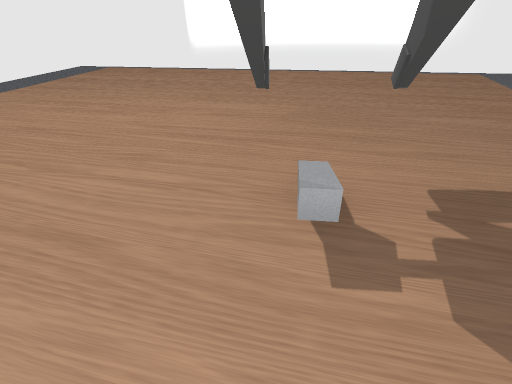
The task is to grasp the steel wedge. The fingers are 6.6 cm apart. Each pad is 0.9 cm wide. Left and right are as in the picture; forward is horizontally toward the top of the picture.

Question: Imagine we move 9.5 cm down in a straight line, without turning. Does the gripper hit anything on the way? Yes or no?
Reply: Yes
